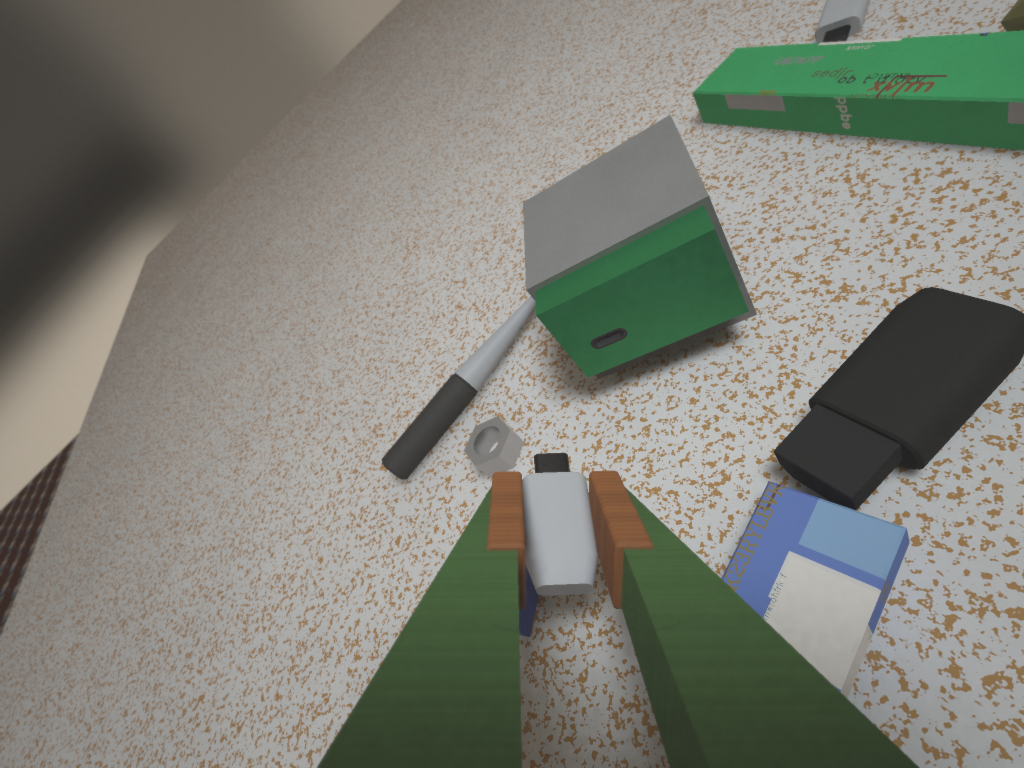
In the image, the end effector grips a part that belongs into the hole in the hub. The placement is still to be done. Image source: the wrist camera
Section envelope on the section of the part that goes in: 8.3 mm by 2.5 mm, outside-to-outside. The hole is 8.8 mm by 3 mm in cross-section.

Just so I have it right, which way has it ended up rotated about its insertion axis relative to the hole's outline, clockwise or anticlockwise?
Clockwise
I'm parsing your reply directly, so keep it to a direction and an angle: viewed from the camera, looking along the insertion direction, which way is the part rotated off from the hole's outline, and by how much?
clockwise 33°
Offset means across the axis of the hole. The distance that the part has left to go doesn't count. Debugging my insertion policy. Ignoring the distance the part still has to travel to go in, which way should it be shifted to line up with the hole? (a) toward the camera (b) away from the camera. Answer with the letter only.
a
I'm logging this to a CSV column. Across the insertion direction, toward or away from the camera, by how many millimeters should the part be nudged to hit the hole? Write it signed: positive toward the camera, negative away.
4.7
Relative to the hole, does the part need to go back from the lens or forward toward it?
Forward toward the lens, 4.7 mm.
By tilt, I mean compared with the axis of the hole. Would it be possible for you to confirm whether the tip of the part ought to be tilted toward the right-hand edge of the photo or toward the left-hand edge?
It ought to be tilted toward the right-hand edge.
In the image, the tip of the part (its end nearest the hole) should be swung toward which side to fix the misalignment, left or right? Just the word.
right
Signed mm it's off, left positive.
18.1 mm
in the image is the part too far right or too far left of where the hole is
too far left
